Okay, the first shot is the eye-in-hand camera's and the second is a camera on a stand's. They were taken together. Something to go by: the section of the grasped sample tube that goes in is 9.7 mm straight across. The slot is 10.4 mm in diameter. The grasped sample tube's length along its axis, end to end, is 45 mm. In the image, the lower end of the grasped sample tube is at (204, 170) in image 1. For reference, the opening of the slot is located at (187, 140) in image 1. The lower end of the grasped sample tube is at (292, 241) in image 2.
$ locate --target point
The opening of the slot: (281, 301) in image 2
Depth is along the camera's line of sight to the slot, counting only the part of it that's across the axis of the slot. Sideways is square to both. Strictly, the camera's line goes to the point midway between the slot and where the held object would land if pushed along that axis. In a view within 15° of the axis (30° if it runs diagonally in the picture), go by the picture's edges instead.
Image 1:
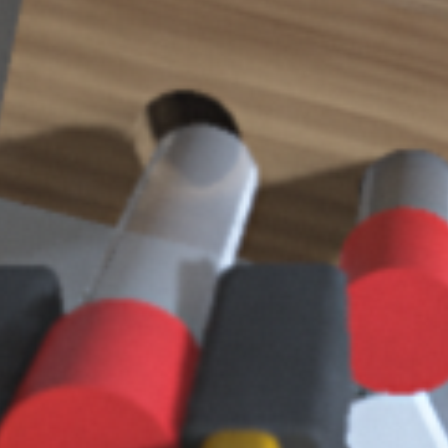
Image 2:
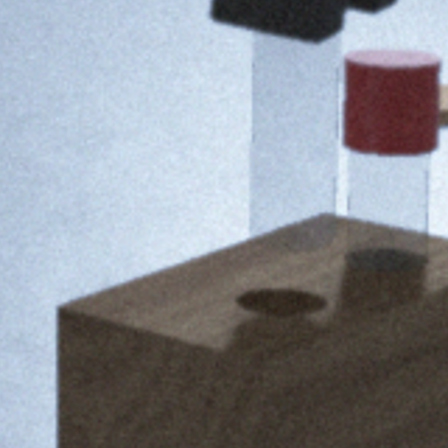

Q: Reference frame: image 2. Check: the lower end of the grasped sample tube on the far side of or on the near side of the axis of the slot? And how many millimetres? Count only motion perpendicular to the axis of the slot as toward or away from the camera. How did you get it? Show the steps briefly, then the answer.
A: Image 2: tip at (292, 241), slot at (281, 301)
Image 1: tip at (204, 170), slot at (187, 140)
Let g be the gap along the axis, d the offset away from image 2's camera, and s the offset to the right in image 2
s ≈ 1.1 mm
In image 2 it looks 6.8 mm out along the axis: 0.95 g + 0.3 d = 6.8
In image 1 it looks 1.9 mm out along the axis: 0.43 g - 0.63 d + 0.65 s = 1.9
Solving: g = 6.4 mm, d = 2.5 mm
Final answer: Far side, 2.5 mm
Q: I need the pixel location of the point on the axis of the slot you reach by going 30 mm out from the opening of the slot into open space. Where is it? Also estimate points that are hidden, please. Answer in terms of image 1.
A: (117, 296)
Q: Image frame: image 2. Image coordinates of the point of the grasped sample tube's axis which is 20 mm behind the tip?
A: (296, 68)
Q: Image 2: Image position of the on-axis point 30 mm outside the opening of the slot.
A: (287, 40)
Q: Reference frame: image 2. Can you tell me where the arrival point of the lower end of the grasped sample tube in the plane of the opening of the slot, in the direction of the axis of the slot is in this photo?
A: (291, 295)
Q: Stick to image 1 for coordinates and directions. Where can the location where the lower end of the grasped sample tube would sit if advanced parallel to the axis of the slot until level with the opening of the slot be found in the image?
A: (215, 142)
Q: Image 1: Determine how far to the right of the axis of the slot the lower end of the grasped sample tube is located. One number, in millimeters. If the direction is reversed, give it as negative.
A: 2.5
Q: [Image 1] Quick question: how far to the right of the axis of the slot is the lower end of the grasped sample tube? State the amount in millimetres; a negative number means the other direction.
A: 2.5
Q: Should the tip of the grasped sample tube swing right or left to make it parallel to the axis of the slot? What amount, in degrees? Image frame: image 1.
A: 0°
